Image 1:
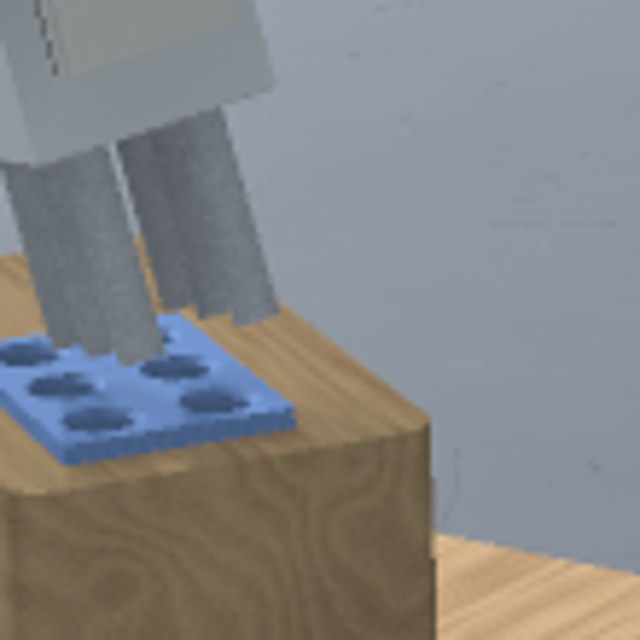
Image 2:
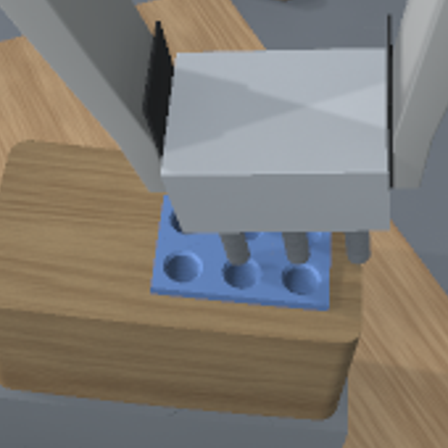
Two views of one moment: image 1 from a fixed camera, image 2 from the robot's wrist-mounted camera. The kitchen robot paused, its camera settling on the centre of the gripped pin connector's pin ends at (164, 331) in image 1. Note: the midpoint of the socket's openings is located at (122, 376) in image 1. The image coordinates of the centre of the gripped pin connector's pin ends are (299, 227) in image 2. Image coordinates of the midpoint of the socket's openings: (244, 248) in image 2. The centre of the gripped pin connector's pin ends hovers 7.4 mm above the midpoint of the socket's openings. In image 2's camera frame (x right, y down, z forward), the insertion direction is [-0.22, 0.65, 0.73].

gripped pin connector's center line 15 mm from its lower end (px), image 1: (123, 185)
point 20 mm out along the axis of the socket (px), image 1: (114, 183)
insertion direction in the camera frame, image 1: [0.02, 0.99, 0.14]
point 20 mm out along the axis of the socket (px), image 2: (252, 186)
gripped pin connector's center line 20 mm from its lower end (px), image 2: (289, 176)
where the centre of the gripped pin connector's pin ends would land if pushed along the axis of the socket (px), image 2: (294, 249)
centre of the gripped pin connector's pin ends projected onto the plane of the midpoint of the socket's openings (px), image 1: (167, 403)
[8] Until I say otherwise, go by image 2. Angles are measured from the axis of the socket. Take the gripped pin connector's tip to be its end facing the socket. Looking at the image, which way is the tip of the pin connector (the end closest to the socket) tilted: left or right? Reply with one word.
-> right
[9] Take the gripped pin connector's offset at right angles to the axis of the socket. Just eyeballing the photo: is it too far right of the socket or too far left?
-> It's too far right.
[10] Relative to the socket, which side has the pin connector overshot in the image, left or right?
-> Right
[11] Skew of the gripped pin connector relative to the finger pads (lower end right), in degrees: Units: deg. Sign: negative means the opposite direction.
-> 0
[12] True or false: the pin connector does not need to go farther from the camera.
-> True
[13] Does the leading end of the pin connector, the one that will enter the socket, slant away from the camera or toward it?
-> away
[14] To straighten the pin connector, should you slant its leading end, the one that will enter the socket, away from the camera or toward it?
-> toward
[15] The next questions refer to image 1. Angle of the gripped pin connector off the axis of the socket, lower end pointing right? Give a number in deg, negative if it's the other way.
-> 13
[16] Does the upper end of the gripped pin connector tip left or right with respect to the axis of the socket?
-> left
